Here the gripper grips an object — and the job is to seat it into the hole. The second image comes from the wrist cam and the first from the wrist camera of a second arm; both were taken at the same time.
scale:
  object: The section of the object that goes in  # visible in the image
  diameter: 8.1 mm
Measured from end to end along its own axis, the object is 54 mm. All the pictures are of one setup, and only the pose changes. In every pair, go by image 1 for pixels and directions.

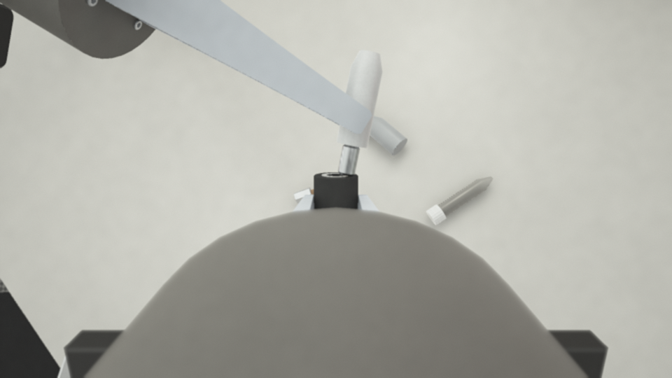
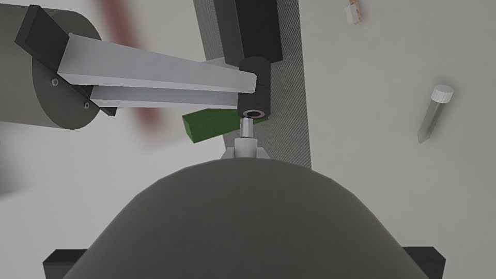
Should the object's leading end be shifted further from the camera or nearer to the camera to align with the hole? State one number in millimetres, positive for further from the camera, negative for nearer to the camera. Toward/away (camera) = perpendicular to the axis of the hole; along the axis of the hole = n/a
+4.2
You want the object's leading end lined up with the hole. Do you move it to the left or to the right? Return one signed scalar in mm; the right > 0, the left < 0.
-4.6
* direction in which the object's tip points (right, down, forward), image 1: [-0.19, 0.96, 0.19]

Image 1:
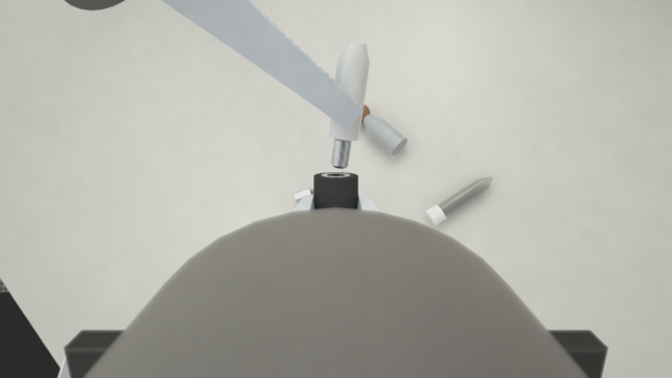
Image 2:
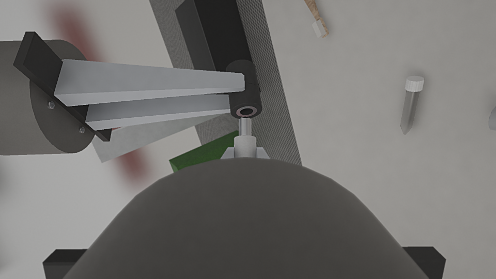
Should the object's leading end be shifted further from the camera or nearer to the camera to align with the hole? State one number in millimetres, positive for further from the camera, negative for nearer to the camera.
+1.4
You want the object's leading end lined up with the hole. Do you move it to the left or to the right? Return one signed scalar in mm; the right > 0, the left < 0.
-1.5
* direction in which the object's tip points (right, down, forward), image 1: [-0.13, 0.95, 0.29]

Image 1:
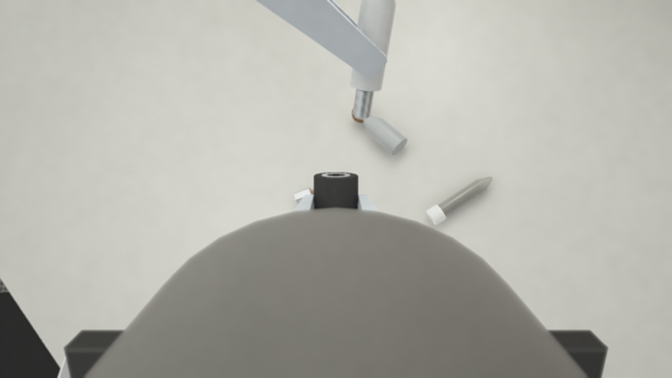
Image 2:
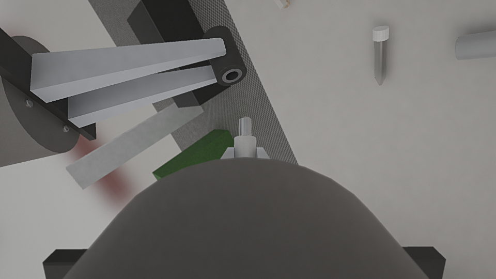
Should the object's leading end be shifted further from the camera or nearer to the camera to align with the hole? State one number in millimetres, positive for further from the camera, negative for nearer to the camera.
+0.1
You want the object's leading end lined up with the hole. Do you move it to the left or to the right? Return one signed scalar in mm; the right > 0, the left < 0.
-11.4
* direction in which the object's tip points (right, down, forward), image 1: [-0.11, 0.87, 0.49]

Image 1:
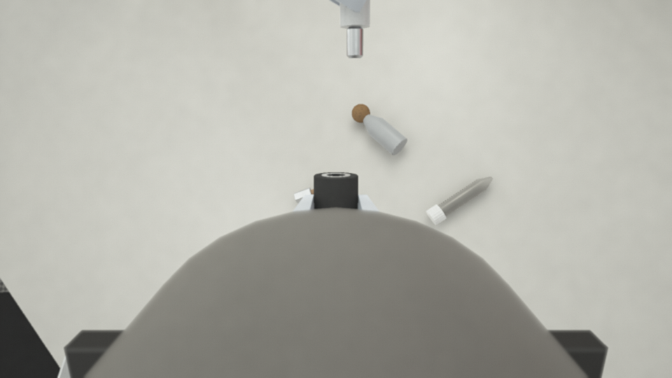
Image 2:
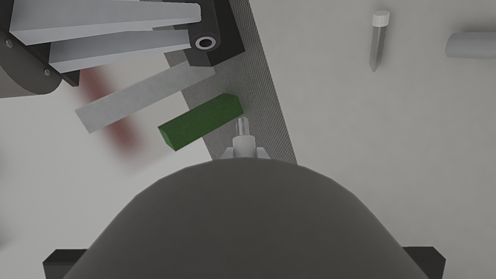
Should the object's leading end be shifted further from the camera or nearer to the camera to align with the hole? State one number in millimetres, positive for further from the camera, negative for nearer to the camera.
-14.7
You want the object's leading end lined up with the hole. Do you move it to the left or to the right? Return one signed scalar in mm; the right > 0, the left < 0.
-8.8
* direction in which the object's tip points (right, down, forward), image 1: [0.01, 0.96, 0.27]

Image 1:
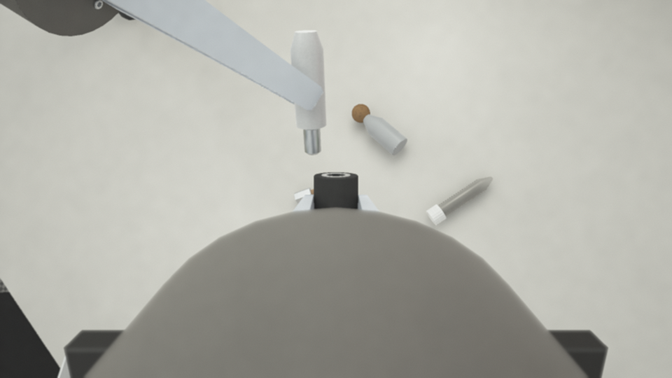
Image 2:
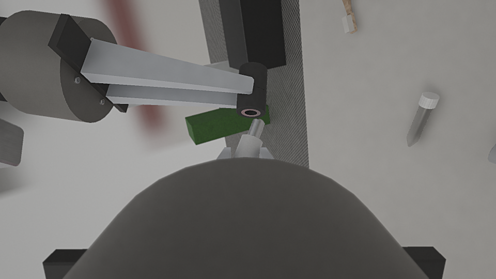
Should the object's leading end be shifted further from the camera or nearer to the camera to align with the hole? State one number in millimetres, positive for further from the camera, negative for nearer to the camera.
-6.4
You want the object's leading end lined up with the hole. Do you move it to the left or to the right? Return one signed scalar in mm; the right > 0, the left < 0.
+10.9
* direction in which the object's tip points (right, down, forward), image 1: [0.03, 0.89, 0.46]
